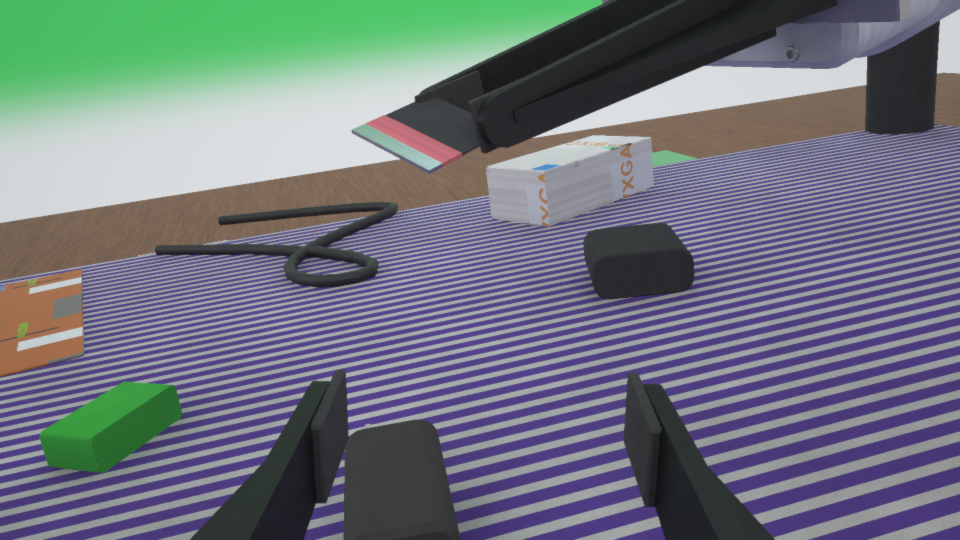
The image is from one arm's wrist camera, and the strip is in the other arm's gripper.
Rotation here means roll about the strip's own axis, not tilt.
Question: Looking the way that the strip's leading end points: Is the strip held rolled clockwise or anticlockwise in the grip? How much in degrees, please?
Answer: anticlockwise, 19°
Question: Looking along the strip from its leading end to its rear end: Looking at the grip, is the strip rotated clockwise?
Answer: yes
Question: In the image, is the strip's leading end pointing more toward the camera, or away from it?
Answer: toward
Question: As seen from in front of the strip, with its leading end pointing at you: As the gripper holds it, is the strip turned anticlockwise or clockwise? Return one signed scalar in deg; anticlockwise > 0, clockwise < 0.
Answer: -19
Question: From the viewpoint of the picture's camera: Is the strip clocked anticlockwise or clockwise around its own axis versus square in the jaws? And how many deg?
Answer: clockwise, 19°
